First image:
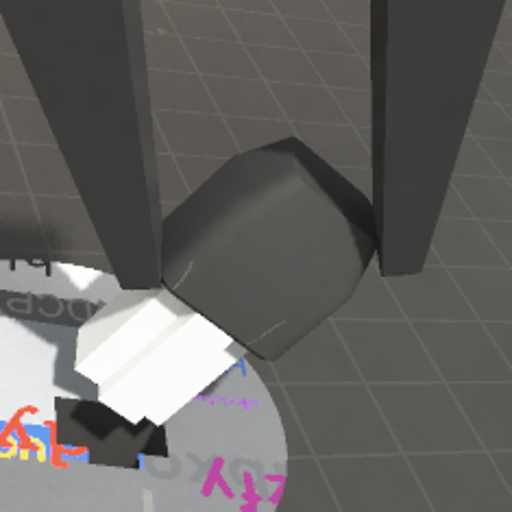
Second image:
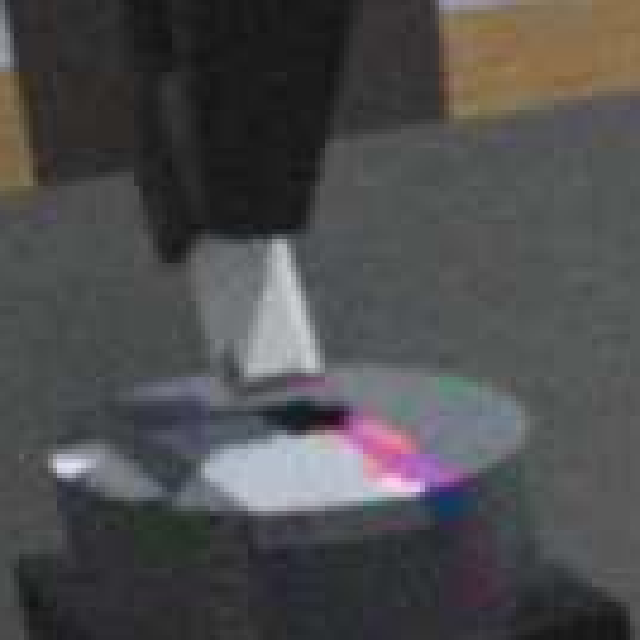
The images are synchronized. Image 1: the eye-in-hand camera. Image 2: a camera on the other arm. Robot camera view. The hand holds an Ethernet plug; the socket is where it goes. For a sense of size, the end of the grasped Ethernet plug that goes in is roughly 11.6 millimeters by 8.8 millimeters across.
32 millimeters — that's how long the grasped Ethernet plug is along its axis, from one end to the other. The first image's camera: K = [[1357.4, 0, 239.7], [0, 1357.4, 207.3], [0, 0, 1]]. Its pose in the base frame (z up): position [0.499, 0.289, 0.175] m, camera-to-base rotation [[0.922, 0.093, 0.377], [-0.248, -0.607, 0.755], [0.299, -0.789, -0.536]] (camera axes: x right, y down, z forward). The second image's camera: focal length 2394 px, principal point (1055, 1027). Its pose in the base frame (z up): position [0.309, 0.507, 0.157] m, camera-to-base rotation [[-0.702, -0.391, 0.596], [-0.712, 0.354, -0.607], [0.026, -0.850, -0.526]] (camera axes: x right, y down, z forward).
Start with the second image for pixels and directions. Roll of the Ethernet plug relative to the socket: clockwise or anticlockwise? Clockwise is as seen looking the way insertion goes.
Clockwise

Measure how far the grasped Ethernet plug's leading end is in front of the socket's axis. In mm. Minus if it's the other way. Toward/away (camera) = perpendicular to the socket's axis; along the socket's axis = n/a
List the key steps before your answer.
The second image: tip at (266, 385), socket at (300, 417)
The first image: tip at (117, 378), socket at (111, 426)
Let g be the gap along the axis, d the offset away from the second image's camera, and s the offset to the right in the second image
s ≈ -3.0 mm
In the second image it looks 3.4 mm out along the axis: 0.96 g + 0.29 d = 3.4
In the first image it looks -1.1 mm across the axis (right is positive): 1.0 d - 0.05 s = -1.1
Solving: g = 3.9 mm, d = -1.2 mm
=> +1.2

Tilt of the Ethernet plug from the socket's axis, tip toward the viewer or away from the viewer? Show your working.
If it were straight, the Ethernet plug would be seen about 74° from end-on
It's seen about 99° from end-on
Its rear end leans 99 - 74 = 25° away from the viewer, so its tip points toward the viewer
=> Toward

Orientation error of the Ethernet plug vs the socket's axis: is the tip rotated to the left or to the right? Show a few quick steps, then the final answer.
Tip at (266, 385)
30 mm back along its center line: (181, 94)
If it were straight, that would be at (222, 84)
The difference has a component of 43.9 px to the left
At about 10.42 px/mm, that's 43.9 / 10.42 = 4.2 mm
Its rear end leans asin(4.2 / 30) = 8° that way, so its tip points to the right
=> Right

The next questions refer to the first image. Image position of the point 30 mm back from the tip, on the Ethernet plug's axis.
(319, 202)

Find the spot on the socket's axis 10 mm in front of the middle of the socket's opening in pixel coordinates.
(135, 357)

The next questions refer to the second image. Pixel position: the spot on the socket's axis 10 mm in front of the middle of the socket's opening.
(287, 323)

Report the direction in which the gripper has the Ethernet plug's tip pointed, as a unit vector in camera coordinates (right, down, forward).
[0.24, 0.96, 0.16]

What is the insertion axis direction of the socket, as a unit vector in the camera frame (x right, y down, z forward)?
[-0.03, 0.85, 0.53]

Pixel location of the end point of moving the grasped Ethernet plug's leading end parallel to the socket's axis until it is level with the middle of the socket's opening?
(272, 422)

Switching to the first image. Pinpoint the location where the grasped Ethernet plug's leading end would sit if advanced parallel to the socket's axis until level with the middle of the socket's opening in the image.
(107, 405)

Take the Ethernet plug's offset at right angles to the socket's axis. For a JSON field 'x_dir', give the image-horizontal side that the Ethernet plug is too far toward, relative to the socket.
left

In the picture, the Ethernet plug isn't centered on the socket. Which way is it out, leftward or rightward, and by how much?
Leftward, 1.1 mm
